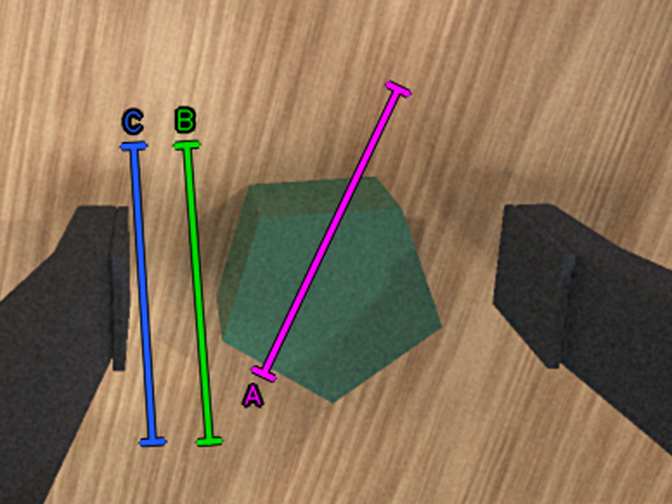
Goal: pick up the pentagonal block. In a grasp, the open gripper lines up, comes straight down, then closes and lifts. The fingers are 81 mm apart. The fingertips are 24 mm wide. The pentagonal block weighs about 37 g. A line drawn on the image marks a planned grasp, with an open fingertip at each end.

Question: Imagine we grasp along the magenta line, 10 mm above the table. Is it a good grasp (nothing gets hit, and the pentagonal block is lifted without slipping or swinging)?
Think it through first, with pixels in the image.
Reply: Open fingertips: (263, 373) and (398, 89)
Way in: clear.
The fingers overlap it by 13 mm from their tips.
Width at the pads: 50 mm
Once gripped, the pads press on it head-on.
Weight: about 37 g
Center of mass: (322, 279), 2 mm horizontally from the middle of where it's gripped
The pads can hold that.
Answer: Yes
